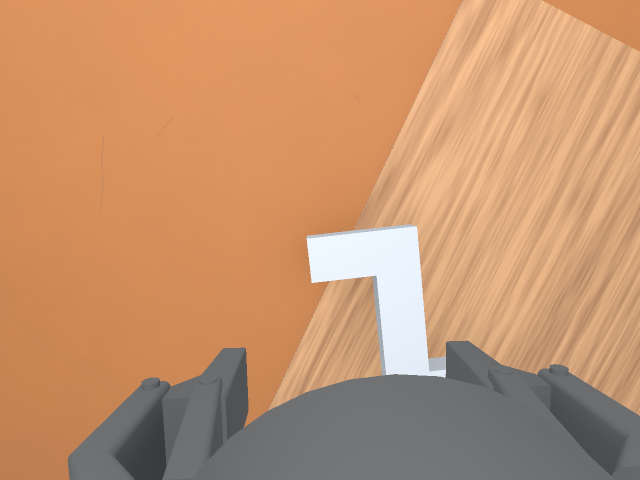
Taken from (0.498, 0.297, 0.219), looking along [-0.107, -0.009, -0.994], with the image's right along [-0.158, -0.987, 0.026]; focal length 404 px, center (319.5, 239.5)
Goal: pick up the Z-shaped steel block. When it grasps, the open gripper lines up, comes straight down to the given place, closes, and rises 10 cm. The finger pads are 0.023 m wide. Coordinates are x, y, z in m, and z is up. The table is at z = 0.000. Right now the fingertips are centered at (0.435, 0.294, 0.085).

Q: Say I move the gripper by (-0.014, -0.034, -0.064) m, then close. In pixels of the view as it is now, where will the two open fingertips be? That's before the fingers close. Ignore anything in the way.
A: (337, 339) and (472, 335)

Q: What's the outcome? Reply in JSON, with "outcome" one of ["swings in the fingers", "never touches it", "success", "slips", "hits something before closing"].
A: {"outcome": "never touches it"}

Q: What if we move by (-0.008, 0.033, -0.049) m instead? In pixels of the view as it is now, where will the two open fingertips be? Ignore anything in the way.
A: (195, 360) and (343, 355)

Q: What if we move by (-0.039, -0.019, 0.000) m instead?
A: (318, 474) and (510, 467)

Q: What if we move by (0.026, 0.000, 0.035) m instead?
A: (208, 346) and (479, 337)

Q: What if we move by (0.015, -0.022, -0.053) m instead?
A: (304, 291) and (450, 287)

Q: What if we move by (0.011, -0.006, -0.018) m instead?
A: (265, 330) and (442, 325)

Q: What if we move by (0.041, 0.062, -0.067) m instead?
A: (129, 263) and (268, 259)
